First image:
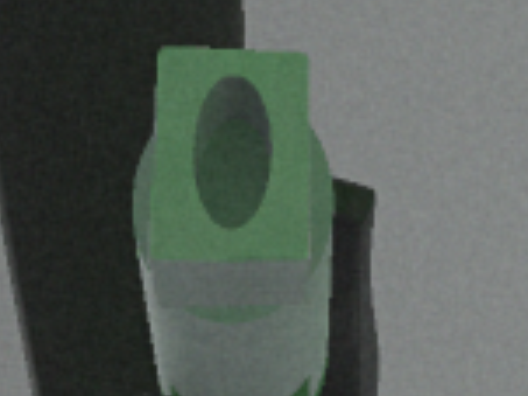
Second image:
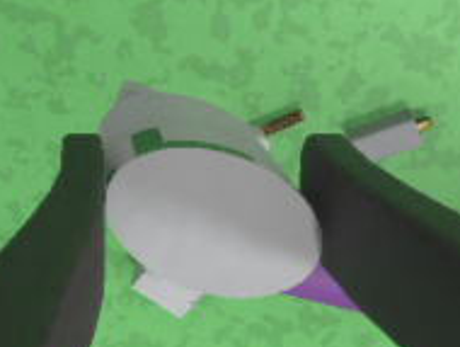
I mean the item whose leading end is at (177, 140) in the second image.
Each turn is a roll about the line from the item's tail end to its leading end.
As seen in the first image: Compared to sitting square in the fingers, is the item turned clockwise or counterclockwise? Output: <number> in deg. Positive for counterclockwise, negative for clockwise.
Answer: +20.5

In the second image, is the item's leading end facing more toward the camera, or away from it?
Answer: away
